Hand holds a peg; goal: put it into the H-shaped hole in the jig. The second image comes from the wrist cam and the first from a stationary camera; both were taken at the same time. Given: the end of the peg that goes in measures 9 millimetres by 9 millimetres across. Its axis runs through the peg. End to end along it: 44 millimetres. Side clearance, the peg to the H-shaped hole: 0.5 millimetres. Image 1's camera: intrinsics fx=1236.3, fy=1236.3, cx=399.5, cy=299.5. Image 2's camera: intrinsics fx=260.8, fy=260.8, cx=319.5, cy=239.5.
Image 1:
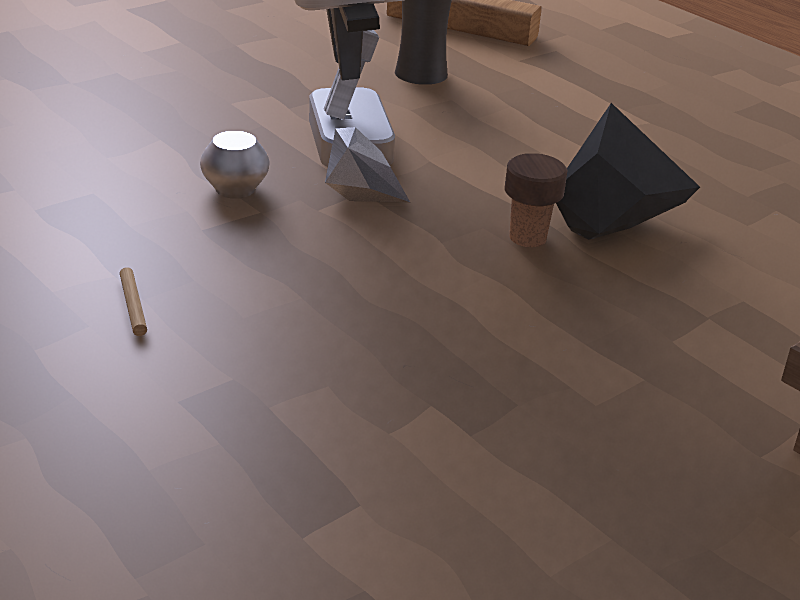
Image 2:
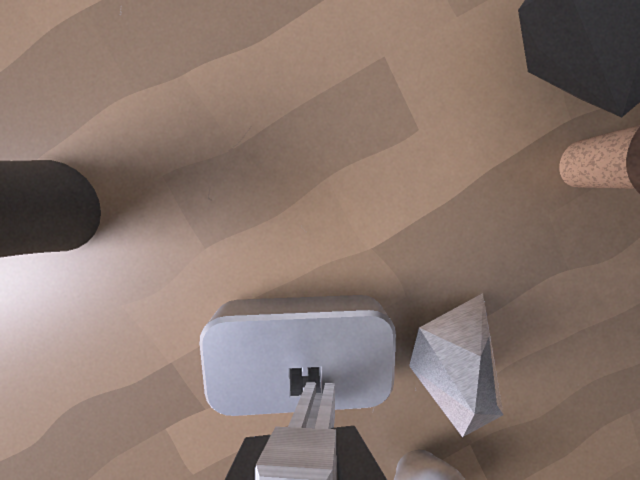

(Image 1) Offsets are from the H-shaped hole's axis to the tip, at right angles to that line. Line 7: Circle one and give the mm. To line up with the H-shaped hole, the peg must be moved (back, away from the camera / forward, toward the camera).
Back, away from the camera, 5.3 mm

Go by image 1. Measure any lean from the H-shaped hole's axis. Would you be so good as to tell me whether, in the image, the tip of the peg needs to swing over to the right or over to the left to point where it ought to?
It needs to swing 18° over to the right.

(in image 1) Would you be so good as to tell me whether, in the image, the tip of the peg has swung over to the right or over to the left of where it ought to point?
It has swung 18° over to the left.

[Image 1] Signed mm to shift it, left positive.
-3.3 mm

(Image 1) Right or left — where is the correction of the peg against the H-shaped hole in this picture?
Right

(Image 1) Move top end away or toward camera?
toward

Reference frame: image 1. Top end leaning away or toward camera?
away
